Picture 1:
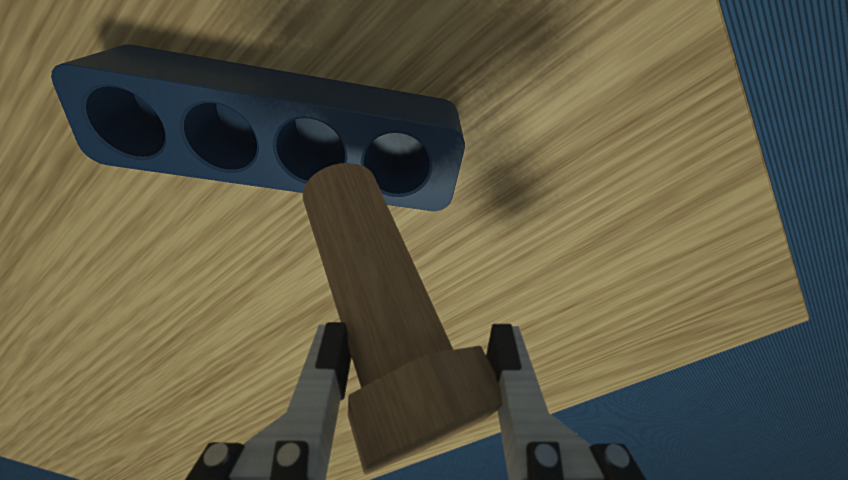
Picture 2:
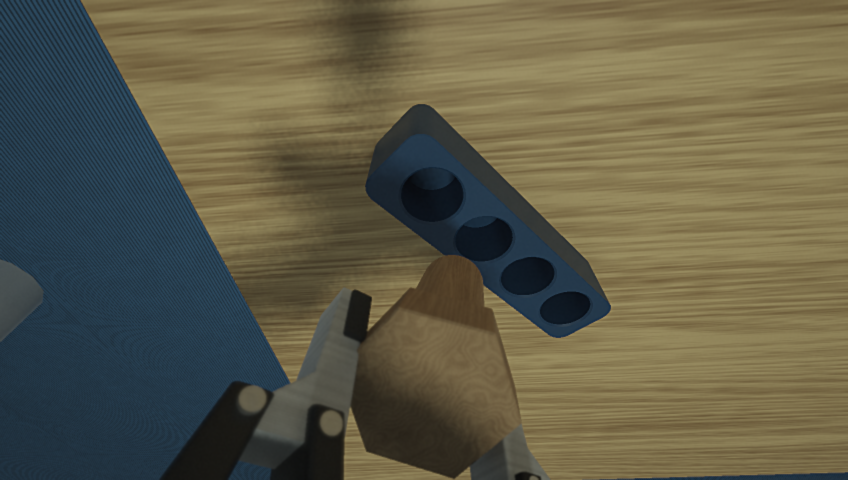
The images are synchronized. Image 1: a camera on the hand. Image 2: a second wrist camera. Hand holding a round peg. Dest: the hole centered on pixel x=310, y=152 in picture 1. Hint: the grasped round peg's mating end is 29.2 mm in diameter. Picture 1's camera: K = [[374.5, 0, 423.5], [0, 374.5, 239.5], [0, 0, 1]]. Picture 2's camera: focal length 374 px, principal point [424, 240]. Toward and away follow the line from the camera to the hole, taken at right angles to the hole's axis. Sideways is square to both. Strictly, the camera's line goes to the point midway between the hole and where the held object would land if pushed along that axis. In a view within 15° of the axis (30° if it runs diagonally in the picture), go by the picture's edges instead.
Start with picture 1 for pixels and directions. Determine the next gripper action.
Tilt the round peg's back end 29° left and 5° to the near side, pivoting on its tip. Shift the round peg 0.0181 m left and 0.0155 m to the far side. Then guide it straight in.
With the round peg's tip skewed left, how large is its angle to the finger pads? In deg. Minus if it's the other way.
23
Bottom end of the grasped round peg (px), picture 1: [340, 191]
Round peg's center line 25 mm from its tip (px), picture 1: [359, 240]
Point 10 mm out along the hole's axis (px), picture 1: [305, 161]
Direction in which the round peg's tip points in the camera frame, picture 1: [-0.38, -0.78, 0.50]
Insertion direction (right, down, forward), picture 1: [0.00, -0.61, 0.80]
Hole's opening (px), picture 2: [484, 241]
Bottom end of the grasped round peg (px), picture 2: [452, 284]
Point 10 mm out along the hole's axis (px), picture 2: [486, 252]
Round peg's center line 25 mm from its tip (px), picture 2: [448, 301]
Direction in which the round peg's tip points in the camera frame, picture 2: [0.14, -0.16, 0.98]
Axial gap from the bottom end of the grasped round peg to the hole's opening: 0.0457 m
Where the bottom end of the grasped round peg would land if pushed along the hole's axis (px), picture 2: [447, 228]
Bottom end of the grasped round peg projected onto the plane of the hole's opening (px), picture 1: [356, 144]
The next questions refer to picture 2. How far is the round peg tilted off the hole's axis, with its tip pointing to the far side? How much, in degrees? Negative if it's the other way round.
30
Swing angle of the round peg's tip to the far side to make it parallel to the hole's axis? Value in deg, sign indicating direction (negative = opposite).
-30
